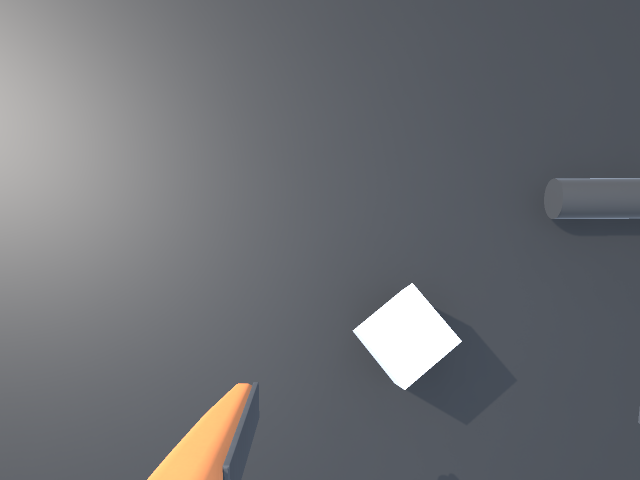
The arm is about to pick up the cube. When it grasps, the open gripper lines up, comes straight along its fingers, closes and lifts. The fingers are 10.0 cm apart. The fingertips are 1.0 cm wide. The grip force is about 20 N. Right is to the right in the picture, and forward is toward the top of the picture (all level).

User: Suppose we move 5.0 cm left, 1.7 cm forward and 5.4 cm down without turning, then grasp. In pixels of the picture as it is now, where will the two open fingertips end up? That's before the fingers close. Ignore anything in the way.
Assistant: (150, 335) and (410, 337)

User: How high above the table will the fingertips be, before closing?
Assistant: 0.6 cm

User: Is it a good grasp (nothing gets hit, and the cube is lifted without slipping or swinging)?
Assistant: No.

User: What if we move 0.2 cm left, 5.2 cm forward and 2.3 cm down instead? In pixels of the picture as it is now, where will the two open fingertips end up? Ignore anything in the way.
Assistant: (268, 229) and (568, 230)
